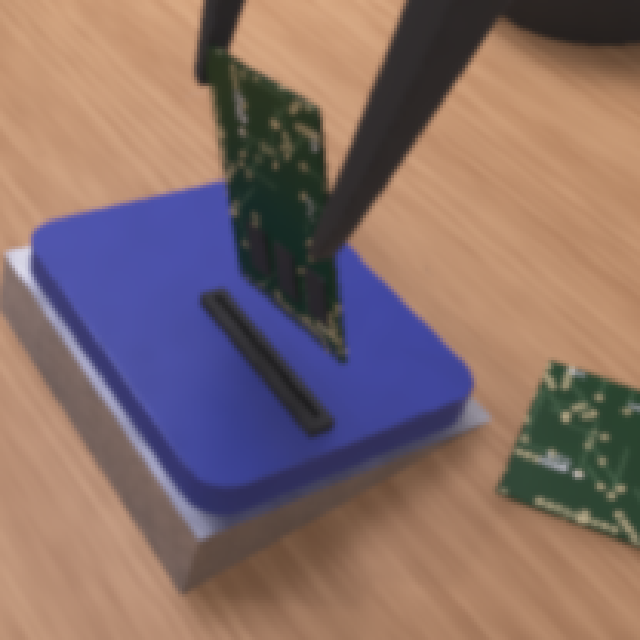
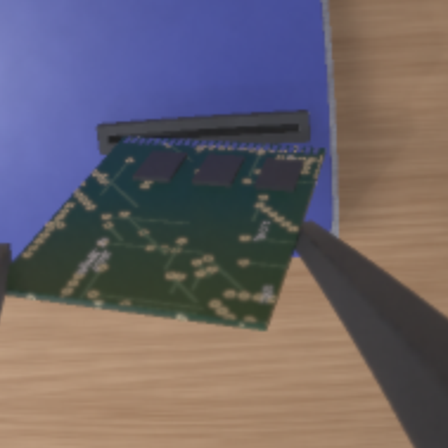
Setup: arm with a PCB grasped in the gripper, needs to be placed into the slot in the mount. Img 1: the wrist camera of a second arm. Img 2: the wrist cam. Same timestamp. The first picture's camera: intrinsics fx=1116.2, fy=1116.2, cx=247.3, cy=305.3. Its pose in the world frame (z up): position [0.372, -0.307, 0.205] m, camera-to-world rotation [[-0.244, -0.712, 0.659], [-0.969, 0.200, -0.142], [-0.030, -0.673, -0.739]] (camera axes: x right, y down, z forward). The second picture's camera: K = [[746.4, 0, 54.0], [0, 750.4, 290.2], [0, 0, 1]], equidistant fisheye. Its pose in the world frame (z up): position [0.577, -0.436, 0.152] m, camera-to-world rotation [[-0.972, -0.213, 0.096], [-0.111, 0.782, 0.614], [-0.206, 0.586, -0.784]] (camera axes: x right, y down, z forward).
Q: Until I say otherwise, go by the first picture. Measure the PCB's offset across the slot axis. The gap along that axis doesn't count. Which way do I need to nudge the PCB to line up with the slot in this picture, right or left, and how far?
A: Left, 4.4 mm

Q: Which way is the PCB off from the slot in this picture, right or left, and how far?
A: Right, 4.4 mm

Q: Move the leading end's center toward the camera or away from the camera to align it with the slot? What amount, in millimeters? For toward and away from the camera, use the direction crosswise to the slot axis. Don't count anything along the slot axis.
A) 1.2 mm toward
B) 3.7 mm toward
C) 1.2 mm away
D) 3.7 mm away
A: D

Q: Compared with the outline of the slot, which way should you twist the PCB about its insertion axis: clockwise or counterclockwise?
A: Twist it counterclockwise.

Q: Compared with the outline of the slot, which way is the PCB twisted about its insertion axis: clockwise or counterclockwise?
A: It's twisted clockwise.

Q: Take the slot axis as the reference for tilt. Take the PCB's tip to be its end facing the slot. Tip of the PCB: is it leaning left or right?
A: Right.

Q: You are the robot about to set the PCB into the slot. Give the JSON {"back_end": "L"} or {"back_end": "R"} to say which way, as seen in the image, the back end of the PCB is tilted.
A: {"back_end": "L"}

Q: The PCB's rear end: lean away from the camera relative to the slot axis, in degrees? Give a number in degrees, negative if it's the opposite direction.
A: 3

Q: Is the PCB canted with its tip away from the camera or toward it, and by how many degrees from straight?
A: Tip toward the camera, 3°
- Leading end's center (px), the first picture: (290,316)
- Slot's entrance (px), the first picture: (265,353)
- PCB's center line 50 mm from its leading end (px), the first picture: (267,149)
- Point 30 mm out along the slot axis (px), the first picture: (283,271)
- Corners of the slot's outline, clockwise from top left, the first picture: (213,296), (220,294), (321,416), (314,418)
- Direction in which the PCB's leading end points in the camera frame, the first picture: [0.13, 0.81, 0.57]
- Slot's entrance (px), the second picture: (202,133)
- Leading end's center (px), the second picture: (221,143)
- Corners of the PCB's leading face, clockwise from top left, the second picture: (125,136), (322,147), (322,153), (126,142)
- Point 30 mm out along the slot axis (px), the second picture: (195,159)
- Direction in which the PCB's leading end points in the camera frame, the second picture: [0.43, -0.56, 0.71]
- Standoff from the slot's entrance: 18.5 mm
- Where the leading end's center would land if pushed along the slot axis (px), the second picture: (223,129)
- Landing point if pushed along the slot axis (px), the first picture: (278,365)

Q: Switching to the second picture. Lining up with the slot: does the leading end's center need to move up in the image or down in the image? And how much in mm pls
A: Down, 1.6 mm

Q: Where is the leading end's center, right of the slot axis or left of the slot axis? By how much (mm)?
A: Right, 5.5 mm
